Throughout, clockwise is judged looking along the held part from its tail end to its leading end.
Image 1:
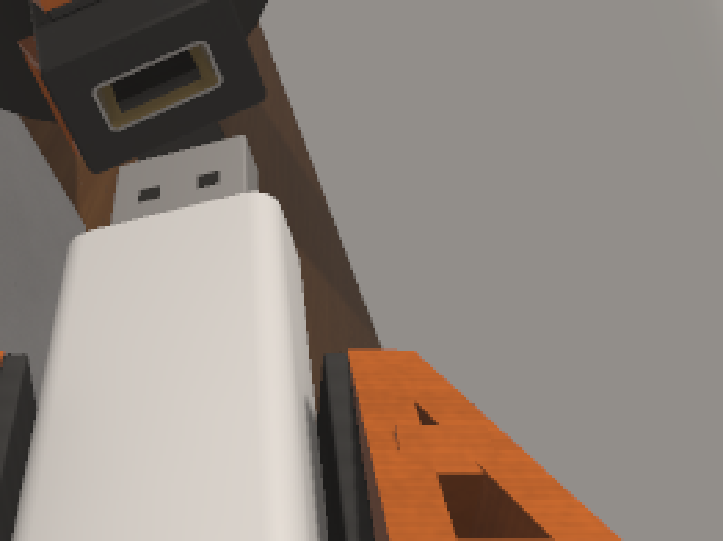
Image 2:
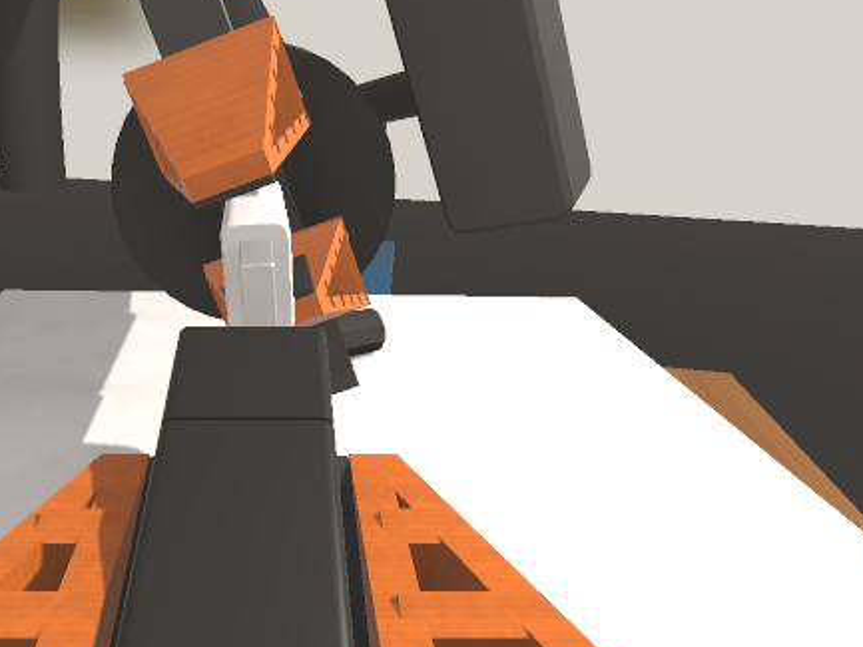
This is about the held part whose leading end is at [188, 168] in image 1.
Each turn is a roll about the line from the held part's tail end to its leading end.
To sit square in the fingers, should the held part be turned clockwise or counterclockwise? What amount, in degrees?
clockwise, 17°

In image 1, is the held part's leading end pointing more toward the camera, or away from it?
away

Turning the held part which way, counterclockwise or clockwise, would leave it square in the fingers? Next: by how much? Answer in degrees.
clockwise, 17°
